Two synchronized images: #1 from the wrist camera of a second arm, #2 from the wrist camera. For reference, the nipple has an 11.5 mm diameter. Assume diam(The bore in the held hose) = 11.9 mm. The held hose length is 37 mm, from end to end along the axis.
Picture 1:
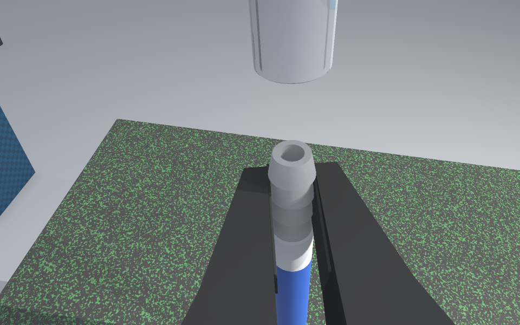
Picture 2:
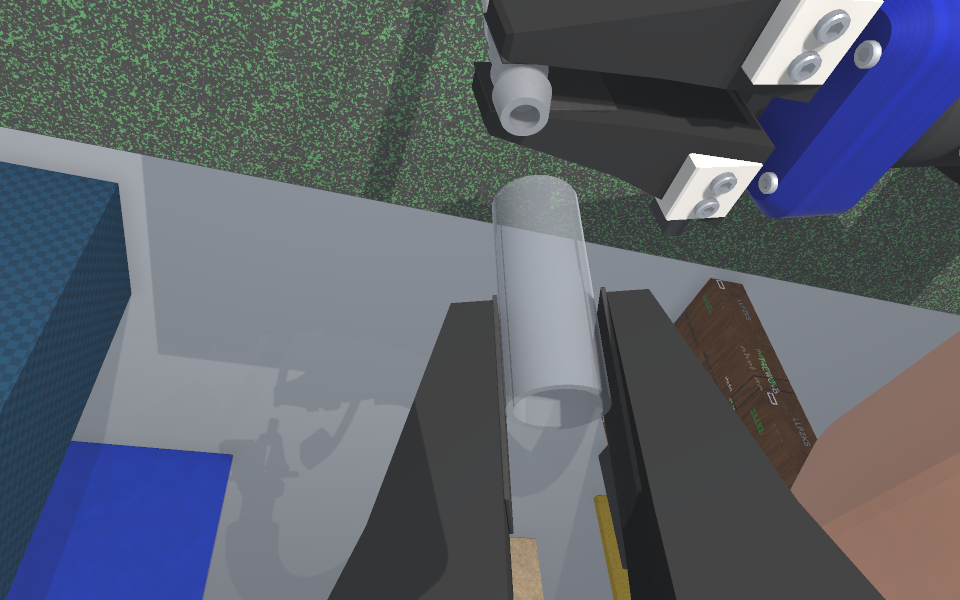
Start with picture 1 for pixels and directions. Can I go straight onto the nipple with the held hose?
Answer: Yes. It's lined up and straight, so push it straight on.
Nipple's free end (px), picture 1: x=291, y=152
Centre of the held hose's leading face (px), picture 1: x=292, y=64
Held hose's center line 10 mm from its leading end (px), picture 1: x=292, y=7
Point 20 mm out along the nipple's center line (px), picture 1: x=292, y=73
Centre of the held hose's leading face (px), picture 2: x=534, y=204
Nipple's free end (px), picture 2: x=524, y=117
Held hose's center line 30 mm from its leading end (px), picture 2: x=552, y=364
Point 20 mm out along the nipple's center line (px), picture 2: x=533, y=196
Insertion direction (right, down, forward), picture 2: [-0.04, -0.82, 0.56]
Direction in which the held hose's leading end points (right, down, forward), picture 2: [-0.04, -0.82, 0.56]
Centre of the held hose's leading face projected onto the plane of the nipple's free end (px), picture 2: x=524, y=117
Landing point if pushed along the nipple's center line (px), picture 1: x=291, y=152
